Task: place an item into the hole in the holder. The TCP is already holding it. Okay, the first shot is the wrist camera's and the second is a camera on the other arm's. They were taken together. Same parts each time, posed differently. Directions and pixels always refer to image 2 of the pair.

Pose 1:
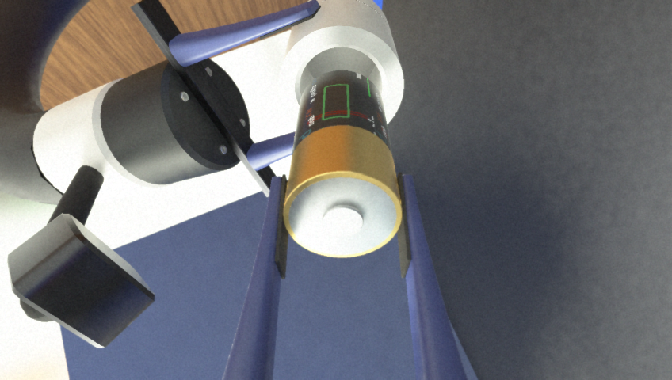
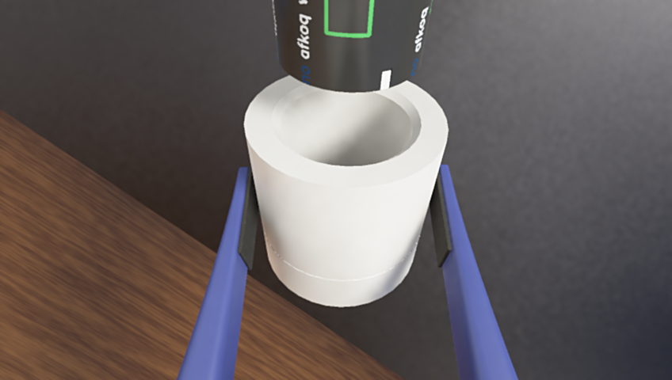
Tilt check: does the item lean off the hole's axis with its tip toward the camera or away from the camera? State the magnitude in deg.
0°
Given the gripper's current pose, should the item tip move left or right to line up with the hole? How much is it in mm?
0 mm
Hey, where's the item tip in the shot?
(349, 55)
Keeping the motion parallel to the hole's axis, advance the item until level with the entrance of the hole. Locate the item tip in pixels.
(346, 116)
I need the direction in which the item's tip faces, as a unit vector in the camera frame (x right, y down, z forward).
[-0.03, 0.69, 0.73]

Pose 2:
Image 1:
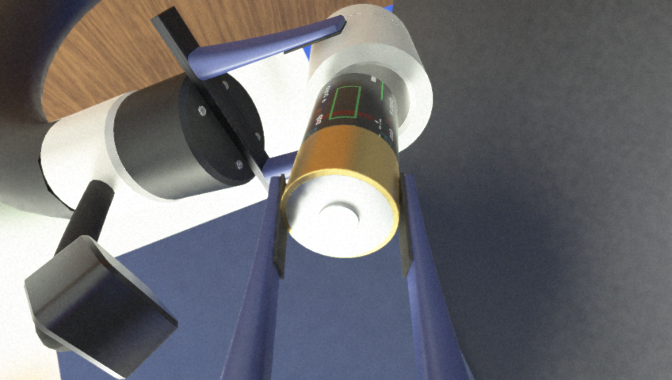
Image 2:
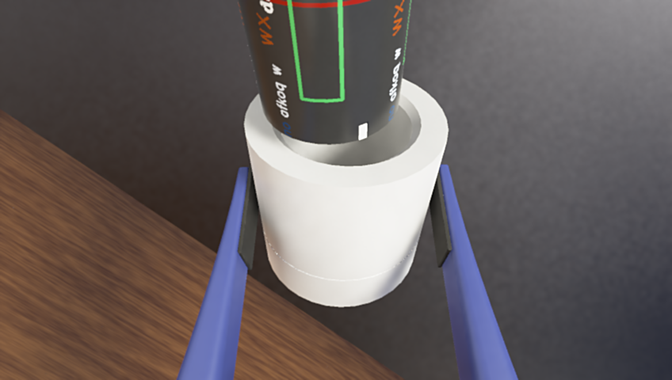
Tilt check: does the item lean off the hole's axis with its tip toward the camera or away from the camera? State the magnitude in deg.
Away, 6°
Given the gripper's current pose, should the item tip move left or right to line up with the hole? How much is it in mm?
Right, 4 mm
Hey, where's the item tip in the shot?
(330, 97)
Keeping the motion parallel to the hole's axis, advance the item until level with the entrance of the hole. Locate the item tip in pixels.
(330, 125)
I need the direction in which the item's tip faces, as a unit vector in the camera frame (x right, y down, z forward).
[0.02, 0.60, 0.80]

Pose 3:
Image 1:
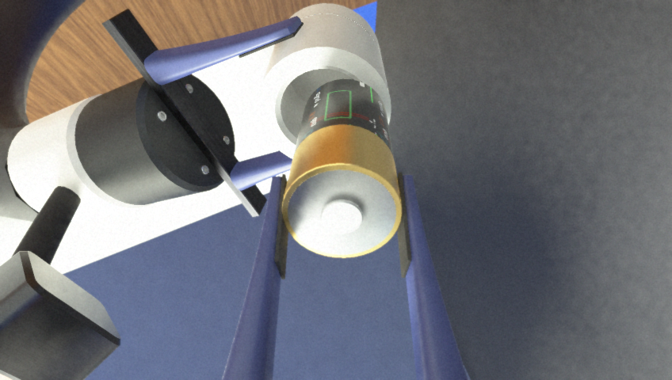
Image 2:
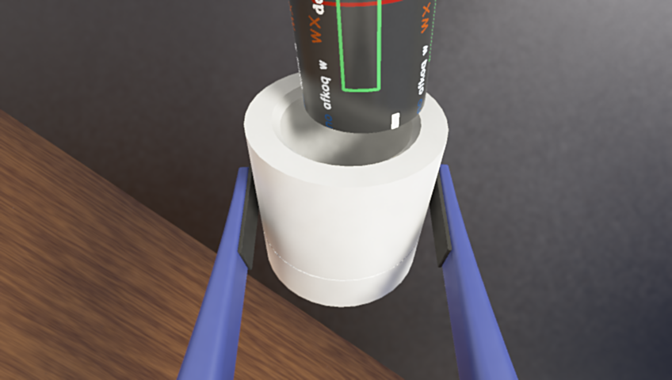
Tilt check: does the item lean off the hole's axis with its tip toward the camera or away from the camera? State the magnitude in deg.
0°
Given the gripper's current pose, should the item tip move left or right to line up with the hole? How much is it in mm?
Left, 4 mm
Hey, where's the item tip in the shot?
(364, 98)
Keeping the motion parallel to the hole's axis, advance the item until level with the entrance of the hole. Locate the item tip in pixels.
(363, 102)
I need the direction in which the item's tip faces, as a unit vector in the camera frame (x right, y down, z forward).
[0.06, 0.69, 0.72]
